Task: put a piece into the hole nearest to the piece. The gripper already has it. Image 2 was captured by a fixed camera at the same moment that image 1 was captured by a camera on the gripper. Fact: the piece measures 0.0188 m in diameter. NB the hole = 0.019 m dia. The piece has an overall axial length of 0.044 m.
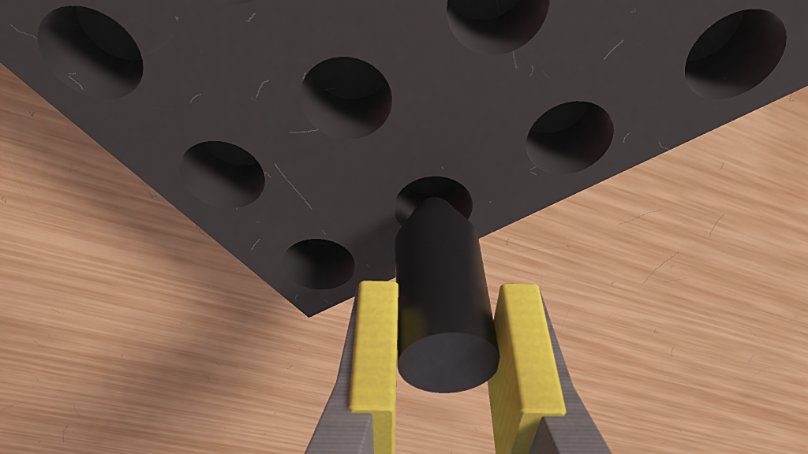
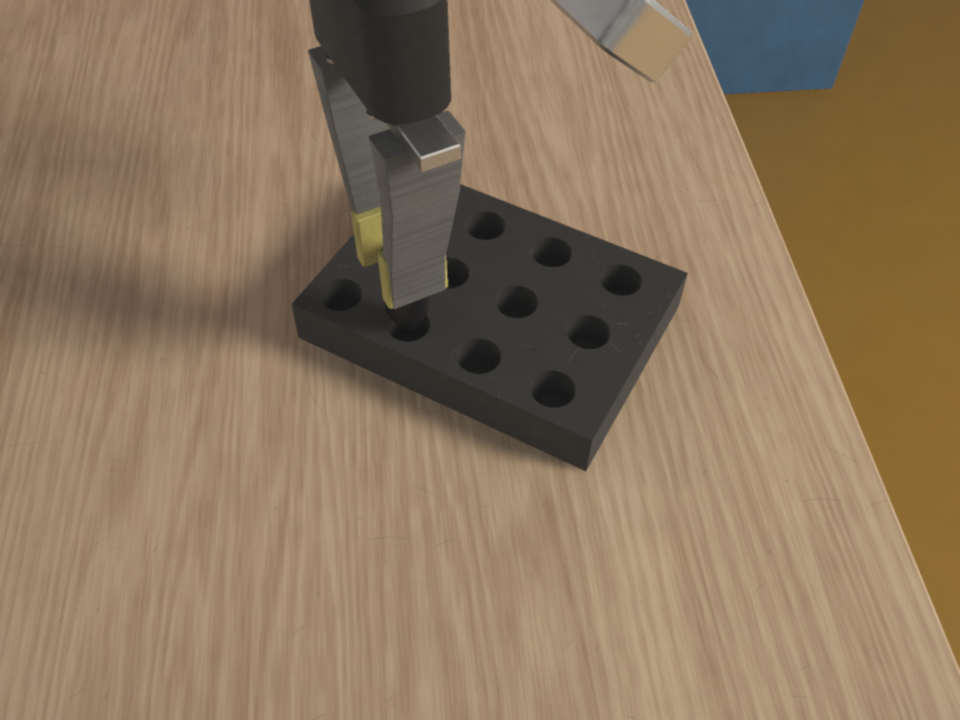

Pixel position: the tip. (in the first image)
(433, 210)

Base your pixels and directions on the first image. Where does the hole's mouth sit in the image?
(433, 207)

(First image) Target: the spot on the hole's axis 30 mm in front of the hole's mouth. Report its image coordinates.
(442, 303)

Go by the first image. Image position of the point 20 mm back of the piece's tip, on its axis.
(439, 271)

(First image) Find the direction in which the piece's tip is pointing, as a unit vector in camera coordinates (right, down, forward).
[-0.03, -0.66, 0.75]

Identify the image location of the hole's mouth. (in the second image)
(408, 324)

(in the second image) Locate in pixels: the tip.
(408, 322)

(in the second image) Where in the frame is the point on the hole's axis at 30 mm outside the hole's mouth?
(405, 277)

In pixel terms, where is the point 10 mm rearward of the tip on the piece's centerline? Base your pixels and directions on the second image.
(407, 307)

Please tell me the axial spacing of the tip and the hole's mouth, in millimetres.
1 mm

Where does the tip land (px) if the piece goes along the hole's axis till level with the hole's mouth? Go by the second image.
(408, 324)

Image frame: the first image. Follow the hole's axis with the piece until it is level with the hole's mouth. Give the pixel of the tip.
(433, 207)
